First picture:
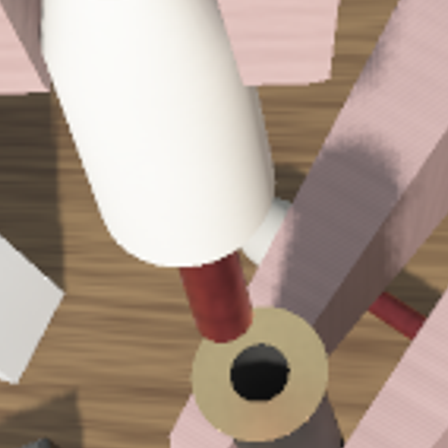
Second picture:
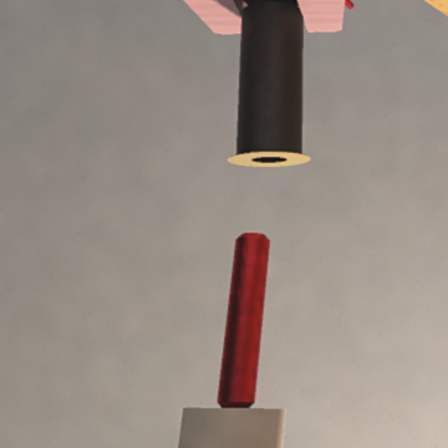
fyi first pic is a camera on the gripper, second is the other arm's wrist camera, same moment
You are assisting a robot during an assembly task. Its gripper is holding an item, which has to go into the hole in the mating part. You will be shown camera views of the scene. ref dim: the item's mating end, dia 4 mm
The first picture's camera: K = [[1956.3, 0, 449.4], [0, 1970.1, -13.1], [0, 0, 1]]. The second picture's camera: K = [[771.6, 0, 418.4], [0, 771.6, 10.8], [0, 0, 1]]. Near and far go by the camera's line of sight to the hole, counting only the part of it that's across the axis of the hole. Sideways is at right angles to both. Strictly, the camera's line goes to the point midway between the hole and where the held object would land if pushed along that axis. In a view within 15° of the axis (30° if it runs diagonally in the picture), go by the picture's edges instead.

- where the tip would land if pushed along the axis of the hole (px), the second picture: (255, 159)

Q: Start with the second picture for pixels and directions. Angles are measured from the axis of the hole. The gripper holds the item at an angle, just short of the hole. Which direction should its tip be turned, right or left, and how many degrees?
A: Left, 4 degrees

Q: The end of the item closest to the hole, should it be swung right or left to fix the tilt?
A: It should be swung left.
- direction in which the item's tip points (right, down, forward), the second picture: [0.01, -0.89, 0.46]
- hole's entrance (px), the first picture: (259, 373)
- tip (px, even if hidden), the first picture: (225, 319)
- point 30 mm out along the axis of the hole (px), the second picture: (262, 439)
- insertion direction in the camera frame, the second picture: [-0.04, -0.93, 0.35]
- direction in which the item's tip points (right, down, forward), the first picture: [0.03, 0.58, 0.81]
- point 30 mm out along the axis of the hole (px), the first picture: (188, 220)
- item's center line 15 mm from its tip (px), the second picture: (238, 377)
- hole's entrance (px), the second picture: (269, 159)
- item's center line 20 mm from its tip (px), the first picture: (182, 171)
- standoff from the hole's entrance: 8.8 mm
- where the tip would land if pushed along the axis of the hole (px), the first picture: (243, 358)
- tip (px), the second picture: (253, 235)

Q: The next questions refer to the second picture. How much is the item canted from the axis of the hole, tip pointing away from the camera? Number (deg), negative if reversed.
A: 6

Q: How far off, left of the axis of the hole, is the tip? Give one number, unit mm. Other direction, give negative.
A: 1.6

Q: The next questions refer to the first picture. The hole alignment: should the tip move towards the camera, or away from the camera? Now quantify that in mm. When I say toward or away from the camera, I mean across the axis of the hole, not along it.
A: 1.5 mm towards
